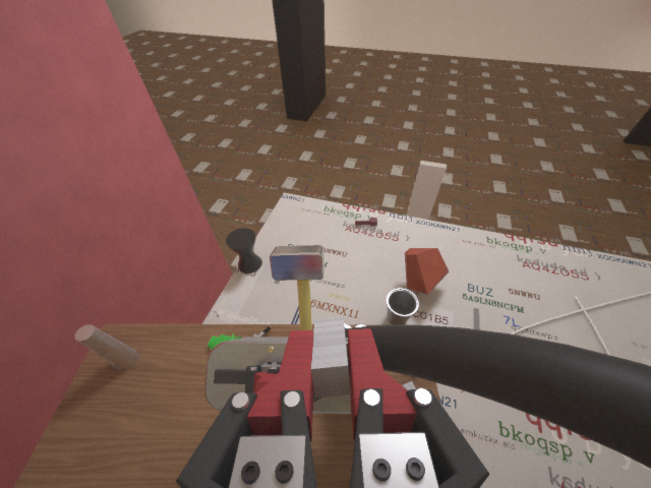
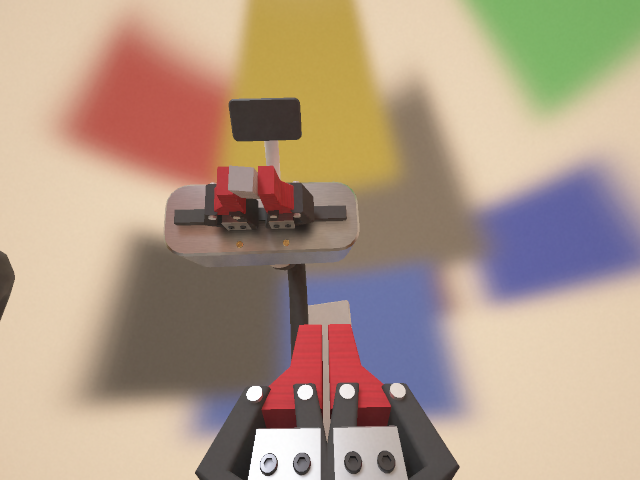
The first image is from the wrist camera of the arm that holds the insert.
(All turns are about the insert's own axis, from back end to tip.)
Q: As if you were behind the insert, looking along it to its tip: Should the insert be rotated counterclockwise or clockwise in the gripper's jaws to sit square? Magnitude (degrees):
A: Clockwise, 6 degrees
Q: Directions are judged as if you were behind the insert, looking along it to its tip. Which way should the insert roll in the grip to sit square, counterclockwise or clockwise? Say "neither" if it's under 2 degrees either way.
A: Clockwise
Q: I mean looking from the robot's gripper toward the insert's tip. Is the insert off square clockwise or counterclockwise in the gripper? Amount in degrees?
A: Counterclockwise, 6 degrees
